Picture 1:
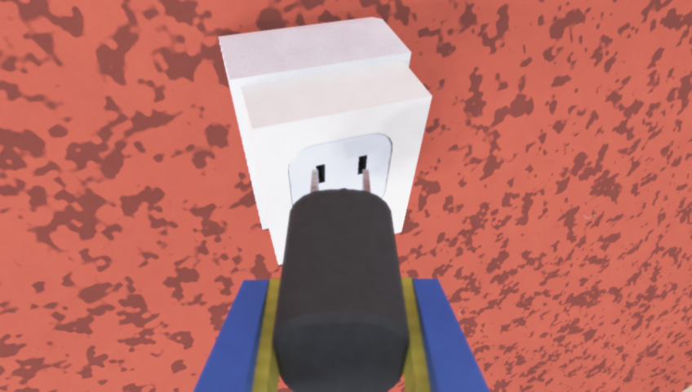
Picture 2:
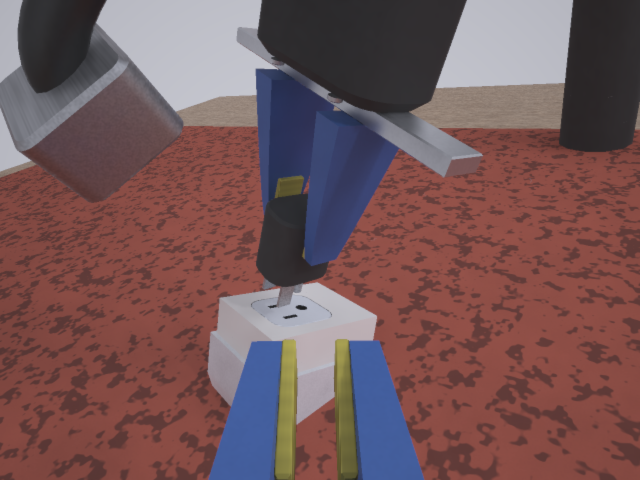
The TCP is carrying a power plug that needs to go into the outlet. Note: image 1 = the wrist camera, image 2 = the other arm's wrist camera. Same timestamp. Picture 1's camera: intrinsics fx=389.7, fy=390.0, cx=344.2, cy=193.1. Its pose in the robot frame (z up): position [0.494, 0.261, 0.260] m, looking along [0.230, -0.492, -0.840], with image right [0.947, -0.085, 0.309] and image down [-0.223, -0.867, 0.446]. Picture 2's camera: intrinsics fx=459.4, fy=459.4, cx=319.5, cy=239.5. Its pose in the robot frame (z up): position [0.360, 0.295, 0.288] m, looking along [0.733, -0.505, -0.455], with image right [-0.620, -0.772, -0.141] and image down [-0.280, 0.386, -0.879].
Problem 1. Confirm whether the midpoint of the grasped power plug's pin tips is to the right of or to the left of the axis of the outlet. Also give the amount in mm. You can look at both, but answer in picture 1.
Left, 1.6 mm
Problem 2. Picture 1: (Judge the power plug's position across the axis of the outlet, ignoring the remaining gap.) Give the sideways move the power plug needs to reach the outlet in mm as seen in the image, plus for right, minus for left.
+1.6 mm
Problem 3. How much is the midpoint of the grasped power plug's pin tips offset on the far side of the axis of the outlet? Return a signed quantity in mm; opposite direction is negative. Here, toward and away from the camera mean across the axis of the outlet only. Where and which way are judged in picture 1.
-8.7
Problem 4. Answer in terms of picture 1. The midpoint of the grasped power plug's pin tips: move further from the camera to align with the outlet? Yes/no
Yes
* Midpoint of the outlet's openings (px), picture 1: (341, 181)
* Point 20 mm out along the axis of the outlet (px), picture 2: (296, 270)
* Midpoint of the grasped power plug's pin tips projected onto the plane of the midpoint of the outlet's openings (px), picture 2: (282, 315)
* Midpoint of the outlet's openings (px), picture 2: (291, 309)
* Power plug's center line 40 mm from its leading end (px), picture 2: (302, 220)
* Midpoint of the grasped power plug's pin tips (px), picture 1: (340, 193)
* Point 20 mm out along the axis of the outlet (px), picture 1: (365, 233)
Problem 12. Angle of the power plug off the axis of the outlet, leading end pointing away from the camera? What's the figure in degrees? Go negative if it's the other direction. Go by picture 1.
13
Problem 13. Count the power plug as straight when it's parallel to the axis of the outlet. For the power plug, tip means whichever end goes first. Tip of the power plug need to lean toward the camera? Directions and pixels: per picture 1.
Yes
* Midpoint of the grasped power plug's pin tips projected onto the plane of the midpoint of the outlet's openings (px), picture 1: (328, 165)
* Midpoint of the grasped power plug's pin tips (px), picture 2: (285, 293)
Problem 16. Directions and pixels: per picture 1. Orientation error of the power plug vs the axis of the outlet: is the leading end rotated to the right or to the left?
Right
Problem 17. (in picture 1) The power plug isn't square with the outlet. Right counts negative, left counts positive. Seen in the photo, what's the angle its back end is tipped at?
15°
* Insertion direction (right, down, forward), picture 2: [-0.13, 0.96, 0.26]
